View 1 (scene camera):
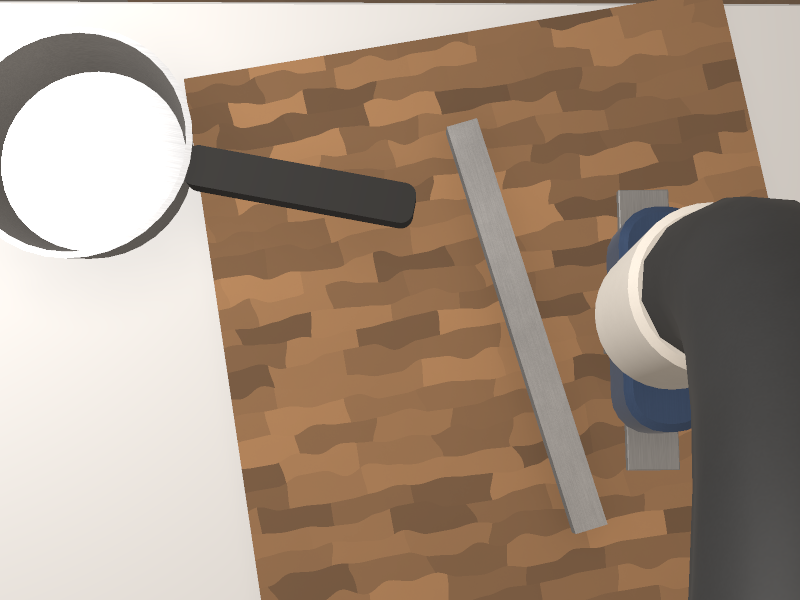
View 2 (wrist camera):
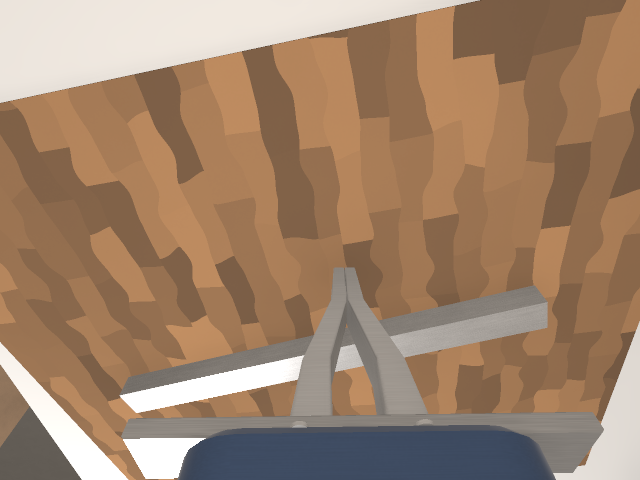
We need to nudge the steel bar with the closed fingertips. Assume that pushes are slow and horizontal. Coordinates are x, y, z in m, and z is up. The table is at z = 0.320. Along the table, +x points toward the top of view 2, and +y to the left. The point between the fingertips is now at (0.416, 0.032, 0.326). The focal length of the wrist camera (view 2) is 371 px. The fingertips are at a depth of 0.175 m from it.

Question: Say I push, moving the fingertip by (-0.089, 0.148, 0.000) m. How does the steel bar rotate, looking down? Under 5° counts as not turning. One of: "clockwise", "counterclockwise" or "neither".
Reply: neither
